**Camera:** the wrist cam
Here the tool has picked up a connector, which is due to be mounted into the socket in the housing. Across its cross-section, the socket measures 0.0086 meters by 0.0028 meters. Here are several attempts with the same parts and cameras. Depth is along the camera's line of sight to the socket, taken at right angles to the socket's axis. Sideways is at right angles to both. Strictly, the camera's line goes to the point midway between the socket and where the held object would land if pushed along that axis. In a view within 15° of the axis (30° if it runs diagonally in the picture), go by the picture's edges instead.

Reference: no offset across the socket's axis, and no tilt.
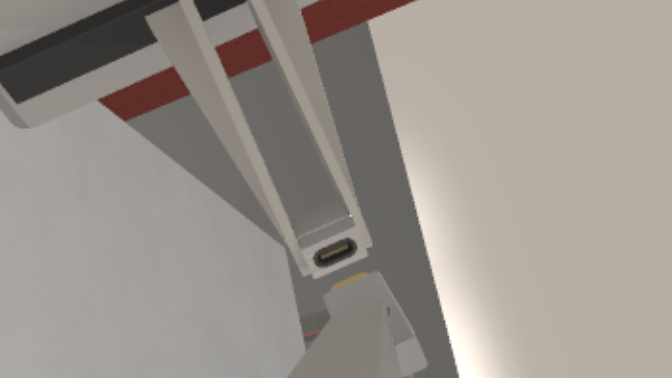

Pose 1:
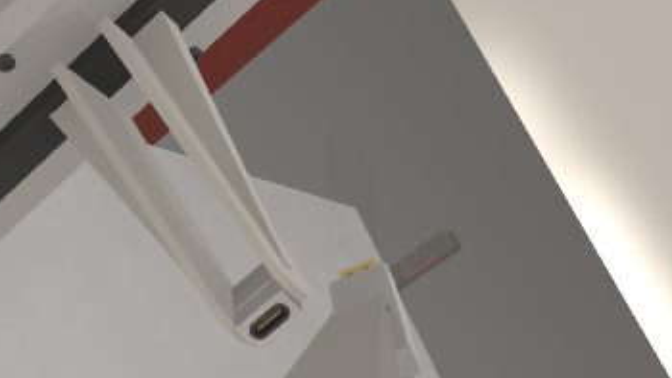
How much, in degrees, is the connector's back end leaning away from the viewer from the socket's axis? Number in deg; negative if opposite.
3
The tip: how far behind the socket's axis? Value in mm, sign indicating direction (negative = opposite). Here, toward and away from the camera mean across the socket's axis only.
-9.4
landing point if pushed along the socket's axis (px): [352, 255]
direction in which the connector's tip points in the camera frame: [-0.09, -0.47, 0.88]
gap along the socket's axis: 8.2 mm
